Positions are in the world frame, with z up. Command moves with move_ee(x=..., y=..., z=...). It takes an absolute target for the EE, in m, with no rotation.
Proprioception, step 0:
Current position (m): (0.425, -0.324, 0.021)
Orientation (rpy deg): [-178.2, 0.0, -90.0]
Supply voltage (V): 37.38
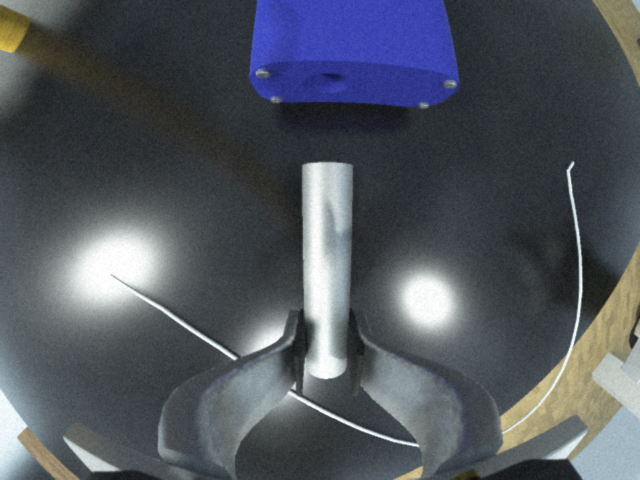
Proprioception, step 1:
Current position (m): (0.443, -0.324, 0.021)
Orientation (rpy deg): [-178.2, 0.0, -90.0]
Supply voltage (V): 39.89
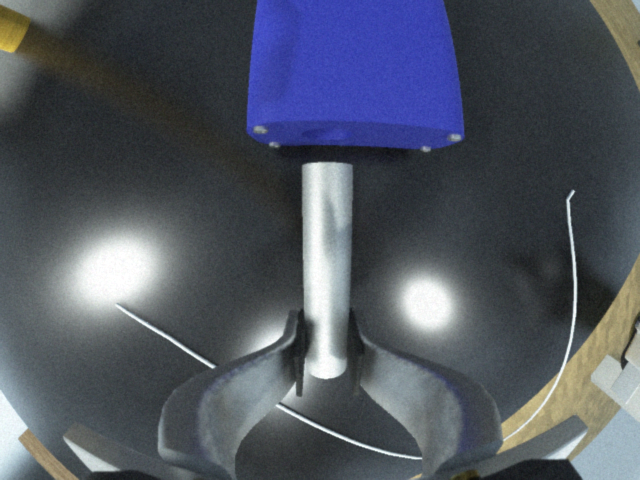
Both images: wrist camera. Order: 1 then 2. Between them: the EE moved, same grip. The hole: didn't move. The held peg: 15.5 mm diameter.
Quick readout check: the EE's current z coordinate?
0.021 m
